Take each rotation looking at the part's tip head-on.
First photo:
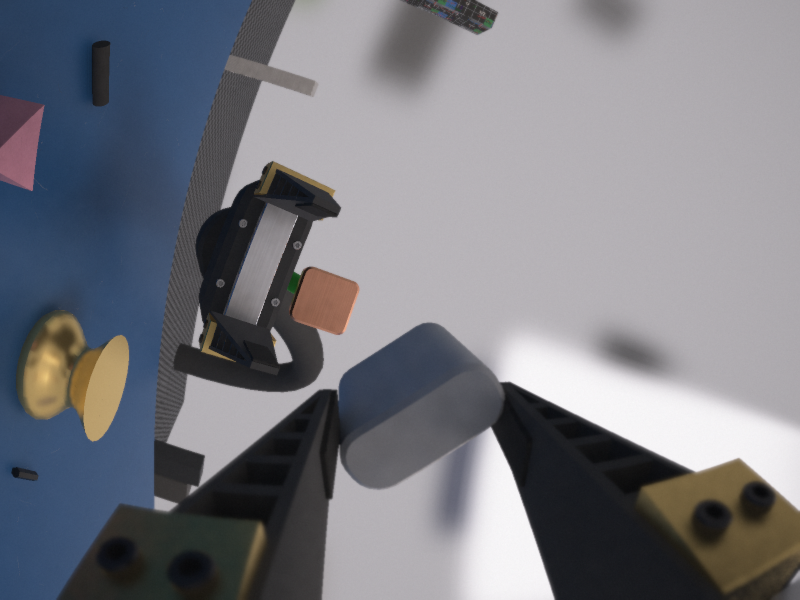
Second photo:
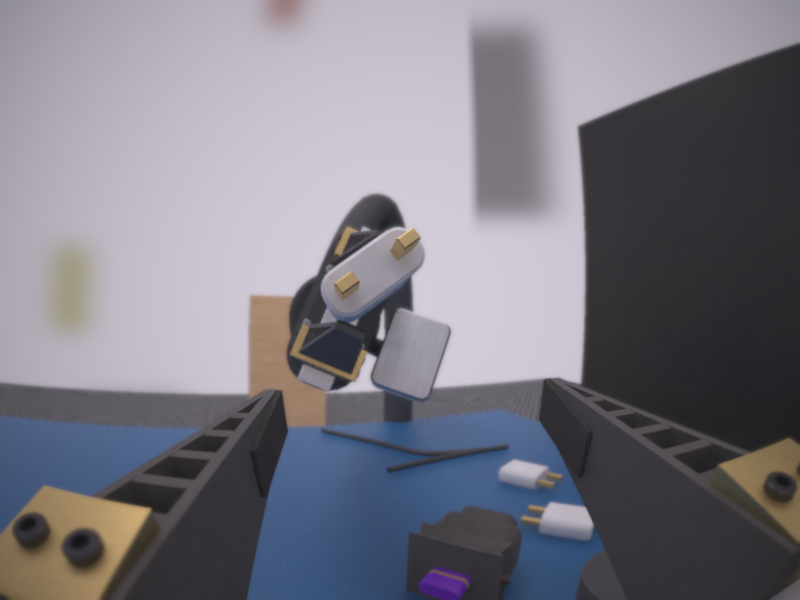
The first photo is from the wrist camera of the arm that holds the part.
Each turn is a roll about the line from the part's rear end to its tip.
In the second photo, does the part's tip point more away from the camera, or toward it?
toward

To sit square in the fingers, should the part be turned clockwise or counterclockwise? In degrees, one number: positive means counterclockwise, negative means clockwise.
31

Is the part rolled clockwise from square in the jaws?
yes
